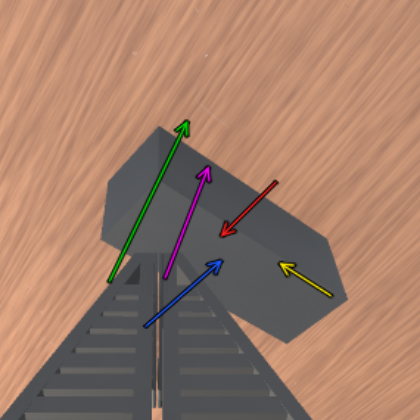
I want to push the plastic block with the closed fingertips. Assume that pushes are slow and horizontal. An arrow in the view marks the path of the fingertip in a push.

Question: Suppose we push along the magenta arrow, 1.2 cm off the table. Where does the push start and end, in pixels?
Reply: From (165, 278) to (207, 168)

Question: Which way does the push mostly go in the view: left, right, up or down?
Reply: up

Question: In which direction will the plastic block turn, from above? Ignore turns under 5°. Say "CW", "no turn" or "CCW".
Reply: CW
